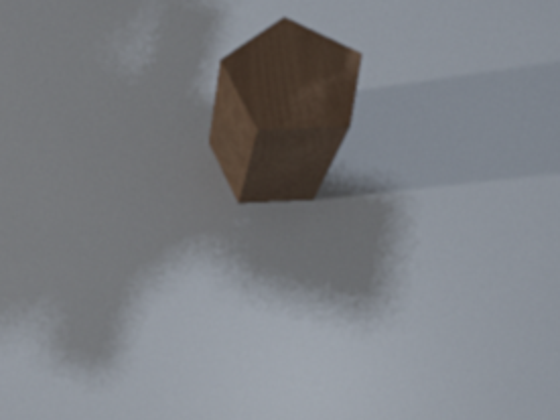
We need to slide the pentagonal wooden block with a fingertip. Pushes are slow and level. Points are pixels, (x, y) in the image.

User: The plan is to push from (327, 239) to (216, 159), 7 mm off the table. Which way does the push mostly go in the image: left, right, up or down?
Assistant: left

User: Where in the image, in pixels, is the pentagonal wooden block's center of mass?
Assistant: (280, 120)

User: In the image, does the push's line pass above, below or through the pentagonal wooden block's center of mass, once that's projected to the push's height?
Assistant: Below it

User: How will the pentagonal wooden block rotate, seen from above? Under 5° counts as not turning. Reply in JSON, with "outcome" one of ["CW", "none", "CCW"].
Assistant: {"outcome": "CW"}
